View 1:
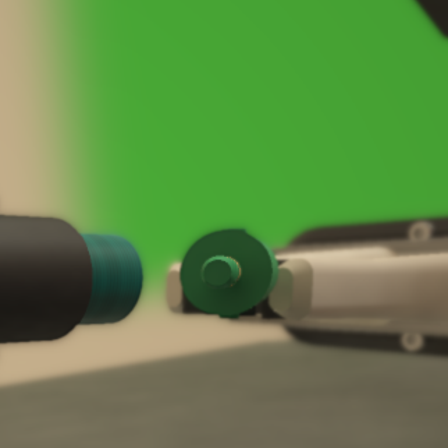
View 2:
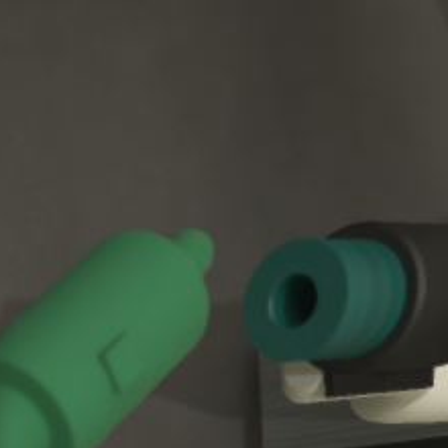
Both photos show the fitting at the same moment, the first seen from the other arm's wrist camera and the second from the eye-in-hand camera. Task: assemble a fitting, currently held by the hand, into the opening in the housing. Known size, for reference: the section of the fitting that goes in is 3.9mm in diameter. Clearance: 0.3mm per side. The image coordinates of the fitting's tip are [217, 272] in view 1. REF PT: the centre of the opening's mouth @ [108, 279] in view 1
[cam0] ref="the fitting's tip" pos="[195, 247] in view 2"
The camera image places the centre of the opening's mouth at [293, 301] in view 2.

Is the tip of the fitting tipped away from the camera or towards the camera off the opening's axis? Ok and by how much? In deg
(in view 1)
29.6° towards
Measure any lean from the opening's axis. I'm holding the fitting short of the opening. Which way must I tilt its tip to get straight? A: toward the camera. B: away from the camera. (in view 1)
B
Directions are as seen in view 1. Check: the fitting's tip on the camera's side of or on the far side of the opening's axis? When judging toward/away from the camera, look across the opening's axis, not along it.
camera's side
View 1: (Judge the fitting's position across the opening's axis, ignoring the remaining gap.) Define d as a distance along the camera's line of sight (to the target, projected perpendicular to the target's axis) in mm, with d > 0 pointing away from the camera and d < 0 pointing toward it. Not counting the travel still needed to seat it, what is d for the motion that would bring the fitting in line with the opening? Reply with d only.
4
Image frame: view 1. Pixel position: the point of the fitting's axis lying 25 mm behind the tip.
[237, 272]
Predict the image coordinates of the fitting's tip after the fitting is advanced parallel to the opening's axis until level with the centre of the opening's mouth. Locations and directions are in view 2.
[299, 249]
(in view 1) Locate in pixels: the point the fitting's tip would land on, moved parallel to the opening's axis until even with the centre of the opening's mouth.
[137, 272]
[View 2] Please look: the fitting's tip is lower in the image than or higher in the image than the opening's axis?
higher
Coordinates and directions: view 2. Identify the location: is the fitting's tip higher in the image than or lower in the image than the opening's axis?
higher
